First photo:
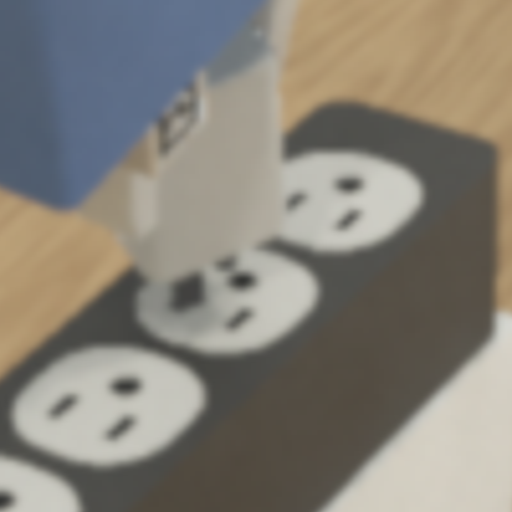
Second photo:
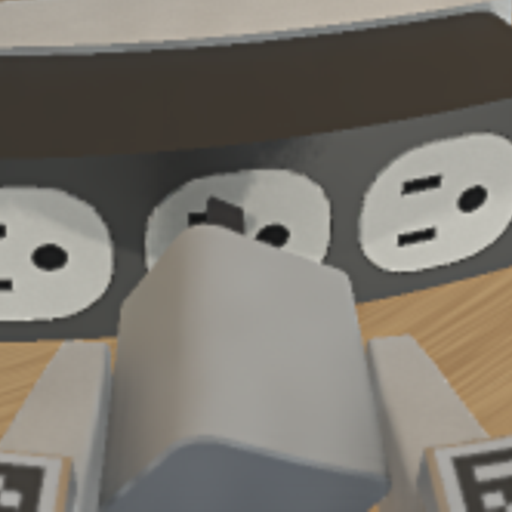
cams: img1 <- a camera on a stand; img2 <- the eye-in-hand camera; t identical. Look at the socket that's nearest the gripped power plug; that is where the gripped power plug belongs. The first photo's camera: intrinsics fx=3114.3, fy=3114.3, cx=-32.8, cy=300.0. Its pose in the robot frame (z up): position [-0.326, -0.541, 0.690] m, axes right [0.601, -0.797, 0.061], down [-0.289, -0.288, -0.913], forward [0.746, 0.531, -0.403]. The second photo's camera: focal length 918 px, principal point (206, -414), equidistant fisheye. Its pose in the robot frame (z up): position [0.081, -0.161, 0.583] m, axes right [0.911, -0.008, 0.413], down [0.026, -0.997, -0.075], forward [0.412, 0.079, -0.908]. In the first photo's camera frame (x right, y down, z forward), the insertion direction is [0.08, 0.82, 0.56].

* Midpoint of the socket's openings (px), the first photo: (225, 296)
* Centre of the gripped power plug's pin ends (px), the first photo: (198, 276)
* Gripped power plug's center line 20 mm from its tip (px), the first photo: (190, 201)
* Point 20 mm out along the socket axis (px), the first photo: (222, 208)
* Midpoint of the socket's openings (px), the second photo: (240, 242)
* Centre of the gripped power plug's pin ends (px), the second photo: (232, 237)
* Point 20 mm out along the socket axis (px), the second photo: (267, 307)
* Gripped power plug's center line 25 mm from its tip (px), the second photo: (236, 336)
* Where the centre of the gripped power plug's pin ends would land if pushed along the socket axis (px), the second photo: (227, 224)
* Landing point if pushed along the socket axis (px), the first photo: (199, 295)
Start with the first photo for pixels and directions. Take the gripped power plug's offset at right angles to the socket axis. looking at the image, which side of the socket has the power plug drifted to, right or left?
left
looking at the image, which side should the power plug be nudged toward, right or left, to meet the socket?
right
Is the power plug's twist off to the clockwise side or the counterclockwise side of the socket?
clockwise
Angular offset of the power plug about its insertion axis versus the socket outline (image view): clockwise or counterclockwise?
clockwise
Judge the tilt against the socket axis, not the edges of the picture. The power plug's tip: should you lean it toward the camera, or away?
toward
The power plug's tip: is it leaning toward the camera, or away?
away
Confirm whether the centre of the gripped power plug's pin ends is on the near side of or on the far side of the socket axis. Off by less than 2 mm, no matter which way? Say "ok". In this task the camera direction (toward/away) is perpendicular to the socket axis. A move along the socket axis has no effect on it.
ok
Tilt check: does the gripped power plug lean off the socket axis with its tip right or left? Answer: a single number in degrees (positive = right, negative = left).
+2
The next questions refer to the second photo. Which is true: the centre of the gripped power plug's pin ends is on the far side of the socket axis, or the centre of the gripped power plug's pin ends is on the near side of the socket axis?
Near side
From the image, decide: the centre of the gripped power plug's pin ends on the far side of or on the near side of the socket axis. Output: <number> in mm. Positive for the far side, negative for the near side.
-5
